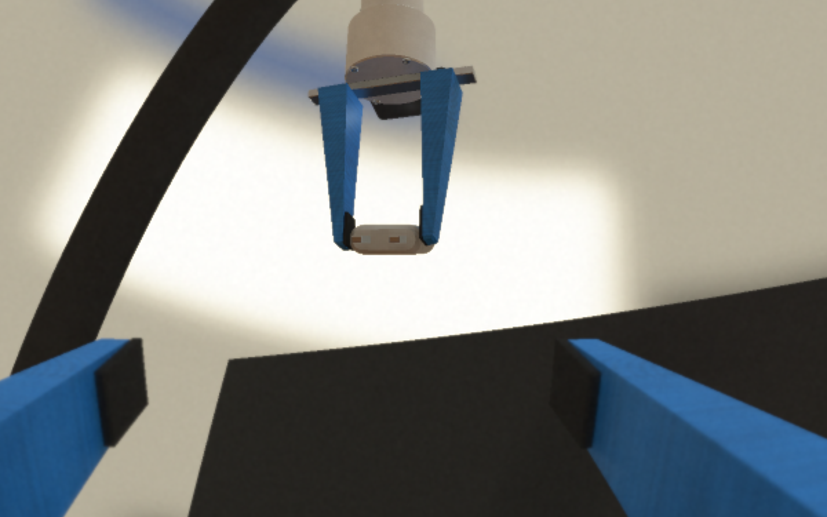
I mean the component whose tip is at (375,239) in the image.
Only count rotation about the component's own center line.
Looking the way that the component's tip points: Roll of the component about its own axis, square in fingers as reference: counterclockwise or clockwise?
counterclockwise

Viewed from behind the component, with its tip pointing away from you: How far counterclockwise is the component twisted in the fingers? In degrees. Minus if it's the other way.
4

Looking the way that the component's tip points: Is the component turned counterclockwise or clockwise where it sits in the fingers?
counterclockwise
